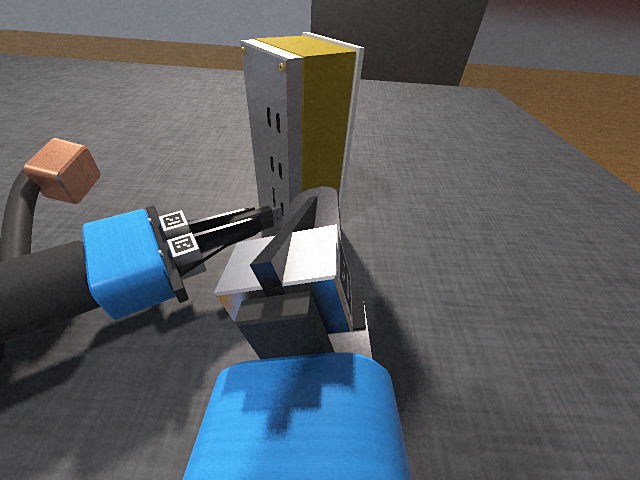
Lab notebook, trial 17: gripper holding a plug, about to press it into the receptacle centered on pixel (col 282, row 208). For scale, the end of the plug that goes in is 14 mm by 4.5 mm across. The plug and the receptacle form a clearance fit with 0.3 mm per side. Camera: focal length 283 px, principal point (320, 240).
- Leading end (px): (280, 212)
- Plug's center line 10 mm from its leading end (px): (270, 216)
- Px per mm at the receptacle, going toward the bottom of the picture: 1.1
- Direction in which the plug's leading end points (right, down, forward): [0.83, -0.35, 0.43]
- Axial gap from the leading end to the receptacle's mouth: 11.2 mm
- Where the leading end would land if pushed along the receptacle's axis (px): (291, 208)
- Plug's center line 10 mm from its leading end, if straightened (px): (270, 216)

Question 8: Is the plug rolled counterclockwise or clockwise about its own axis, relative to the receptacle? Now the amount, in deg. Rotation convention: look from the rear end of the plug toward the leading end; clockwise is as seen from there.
Unclear from this view: probably between 1° clockwise and 27° counterclockwise. I'd look again from closer, or from another side.

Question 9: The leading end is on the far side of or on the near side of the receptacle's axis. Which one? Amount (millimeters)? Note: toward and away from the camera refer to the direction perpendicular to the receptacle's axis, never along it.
Hard to tell from this view: probably between 23.0 mm to the near side and 13.0 mm to the near side. A closer look or another angle would help.

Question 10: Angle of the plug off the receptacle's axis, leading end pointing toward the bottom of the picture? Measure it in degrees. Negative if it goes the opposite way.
3

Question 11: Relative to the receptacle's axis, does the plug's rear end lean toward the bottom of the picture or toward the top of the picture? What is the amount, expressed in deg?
3° up
